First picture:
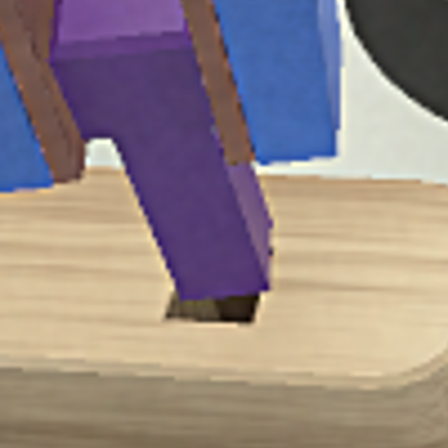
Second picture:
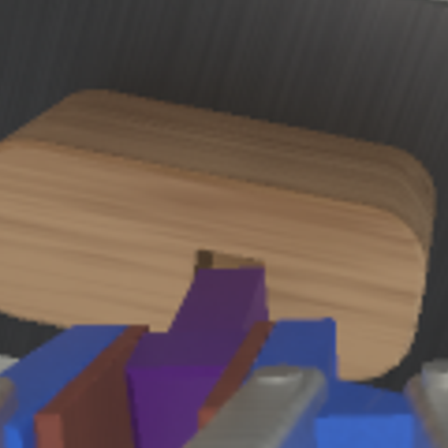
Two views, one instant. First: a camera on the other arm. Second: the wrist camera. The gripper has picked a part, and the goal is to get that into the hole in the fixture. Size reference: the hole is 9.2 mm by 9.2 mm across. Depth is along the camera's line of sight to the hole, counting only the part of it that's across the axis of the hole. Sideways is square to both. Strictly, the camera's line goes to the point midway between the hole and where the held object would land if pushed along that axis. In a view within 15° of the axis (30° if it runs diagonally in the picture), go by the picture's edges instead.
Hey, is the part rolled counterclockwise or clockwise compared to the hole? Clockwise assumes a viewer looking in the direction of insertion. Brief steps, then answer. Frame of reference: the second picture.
Across its leading end, its midline runs from [201, 299] to [267, 297]
Matched to the hole, that would run from [202, 293] to [266, 304]
So it's rolled about 13° counterclockwise
=> counterclockwise

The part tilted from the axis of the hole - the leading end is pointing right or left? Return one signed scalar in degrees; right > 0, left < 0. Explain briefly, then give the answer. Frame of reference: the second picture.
Leading end at [234, 298]
30 mm back along its center line: [197, 391]
If it were straight, that would be at [187, 388]
The difference has a component of 10.3 px right
At about 8.86 px/mm, that's 10.3 / 8.86 = 1.2 mm
Its rear end leans asin(1.2 / 30) = 2° that way, so its leading end points left
=> -2

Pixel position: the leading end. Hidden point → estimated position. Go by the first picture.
[227, 260]

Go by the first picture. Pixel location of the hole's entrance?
[218, 283]

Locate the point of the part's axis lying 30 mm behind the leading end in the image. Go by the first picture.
[149, 55]

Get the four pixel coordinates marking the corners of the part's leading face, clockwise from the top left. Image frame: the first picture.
[184, 230], [272, 220], [270, 291], [181, 301]

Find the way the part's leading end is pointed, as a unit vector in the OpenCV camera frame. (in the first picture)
[0.05, 0.58, 0.81]

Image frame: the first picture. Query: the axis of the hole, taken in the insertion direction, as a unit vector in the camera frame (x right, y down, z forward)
[0.09, 0.59, 0.81]

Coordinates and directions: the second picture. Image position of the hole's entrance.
[225, 286]

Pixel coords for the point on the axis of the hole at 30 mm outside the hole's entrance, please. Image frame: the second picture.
[177, 372]

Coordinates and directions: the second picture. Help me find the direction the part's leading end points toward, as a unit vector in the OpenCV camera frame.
[-0.01, -0.36, 0.93]

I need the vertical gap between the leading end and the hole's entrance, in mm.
3.9 mm

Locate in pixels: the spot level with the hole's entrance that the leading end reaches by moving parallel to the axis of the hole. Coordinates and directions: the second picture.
[239, 289]

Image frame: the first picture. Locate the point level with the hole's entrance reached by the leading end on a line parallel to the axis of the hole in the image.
[237, 283]
